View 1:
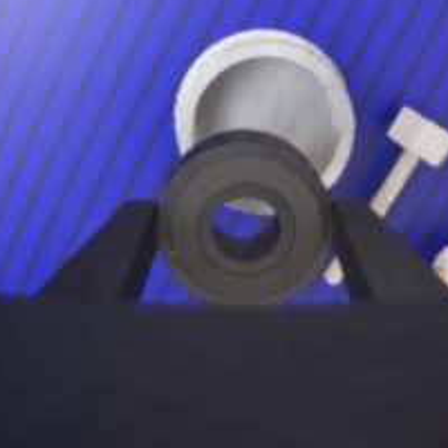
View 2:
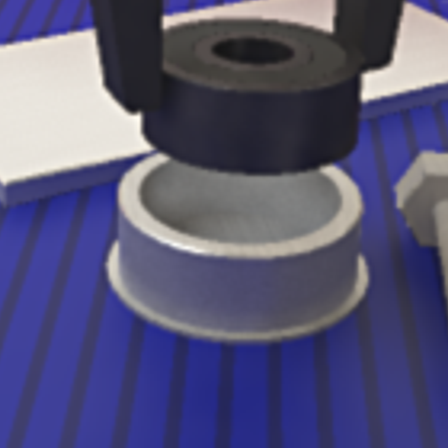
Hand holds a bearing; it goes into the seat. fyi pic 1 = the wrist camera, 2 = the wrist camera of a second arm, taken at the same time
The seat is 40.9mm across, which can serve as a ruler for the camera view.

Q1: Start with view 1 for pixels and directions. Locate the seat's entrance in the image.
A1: [266, 130]
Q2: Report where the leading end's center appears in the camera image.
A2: [243, 209]
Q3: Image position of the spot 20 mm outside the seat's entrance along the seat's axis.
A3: [270, 148]
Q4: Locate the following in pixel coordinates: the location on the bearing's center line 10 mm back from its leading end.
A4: [245, 222]
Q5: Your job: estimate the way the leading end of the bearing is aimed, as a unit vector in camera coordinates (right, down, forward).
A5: [-0.04, -0.11, 0.99]
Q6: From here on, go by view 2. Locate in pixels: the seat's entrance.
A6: [239, 193]
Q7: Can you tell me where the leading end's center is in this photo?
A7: [248, 130]
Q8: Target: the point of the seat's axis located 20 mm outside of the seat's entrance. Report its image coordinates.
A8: [243, 102]
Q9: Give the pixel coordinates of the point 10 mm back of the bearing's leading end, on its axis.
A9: [251, 79]
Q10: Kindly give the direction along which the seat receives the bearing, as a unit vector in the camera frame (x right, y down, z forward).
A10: [-0.01, 0.94, 0.33]
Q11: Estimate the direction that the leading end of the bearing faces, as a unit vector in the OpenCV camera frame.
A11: [-0.03, 0.96, 0.29]
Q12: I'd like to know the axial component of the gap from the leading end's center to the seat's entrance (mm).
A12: 22
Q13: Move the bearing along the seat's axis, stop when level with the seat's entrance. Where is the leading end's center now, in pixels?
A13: [244, 233]
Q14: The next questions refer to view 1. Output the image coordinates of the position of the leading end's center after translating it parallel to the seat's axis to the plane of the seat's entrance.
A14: [242, 183]
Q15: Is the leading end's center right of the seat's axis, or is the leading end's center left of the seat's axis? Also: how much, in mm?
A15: 8 mm left
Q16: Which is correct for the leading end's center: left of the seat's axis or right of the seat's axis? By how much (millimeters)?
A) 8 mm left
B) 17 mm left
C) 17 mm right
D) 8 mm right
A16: A
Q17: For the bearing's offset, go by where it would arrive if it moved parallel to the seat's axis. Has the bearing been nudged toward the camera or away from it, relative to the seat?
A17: Away from it
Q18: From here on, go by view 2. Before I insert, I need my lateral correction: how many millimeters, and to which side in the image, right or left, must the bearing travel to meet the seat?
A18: 1 mm, left
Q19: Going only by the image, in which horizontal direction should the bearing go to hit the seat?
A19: Leftward
